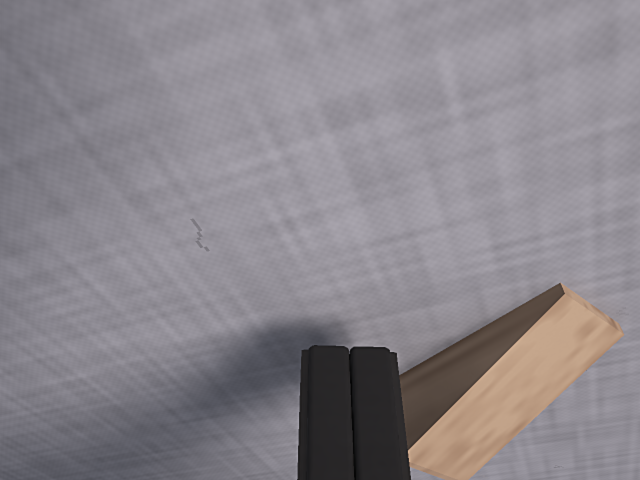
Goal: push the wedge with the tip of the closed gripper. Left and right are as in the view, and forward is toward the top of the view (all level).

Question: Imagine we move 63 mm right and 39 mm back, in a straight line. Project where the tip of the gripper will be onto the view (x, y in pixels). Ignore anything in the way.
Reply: (581, 451)

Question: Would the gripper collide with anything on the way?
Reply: Yes
